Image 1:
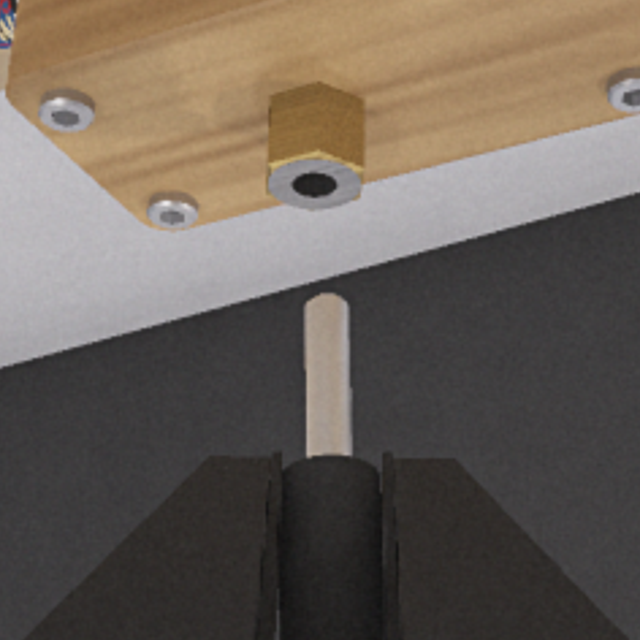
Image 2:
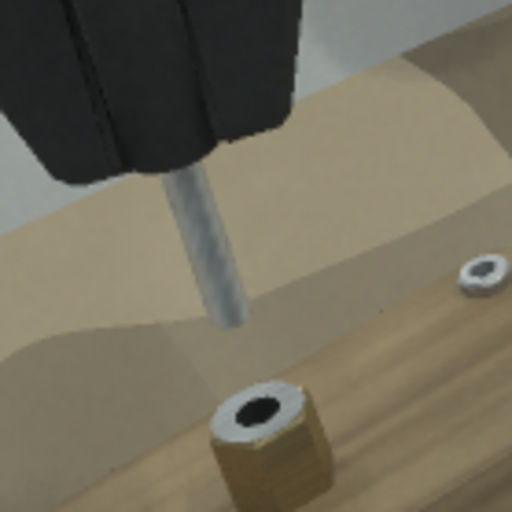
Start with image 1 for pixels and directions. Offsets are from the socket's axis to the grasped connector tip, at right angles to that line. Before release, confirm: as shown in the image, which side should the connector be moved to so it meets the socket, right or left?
Left
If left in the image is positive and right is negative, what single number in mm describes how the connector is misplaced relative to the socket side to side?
-1.3 mm
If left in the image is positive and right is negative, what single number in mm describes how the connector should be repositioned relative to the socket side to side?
+1.3 mm
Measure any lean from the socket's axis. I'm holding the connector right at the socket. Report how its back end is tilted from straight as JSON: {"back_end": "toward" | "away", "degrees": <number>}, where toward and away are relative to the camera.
{"back_end": "toward", "degrees": 4}
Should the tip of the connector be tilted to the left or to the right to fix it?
The tip should be tilted to the right.
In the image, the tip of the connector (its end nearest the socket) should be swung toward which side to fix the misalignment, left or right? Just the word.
right
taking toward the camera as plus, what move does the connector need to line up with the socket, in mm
+2.3 mm
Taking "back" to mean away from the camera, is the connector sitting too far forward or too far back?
too far back
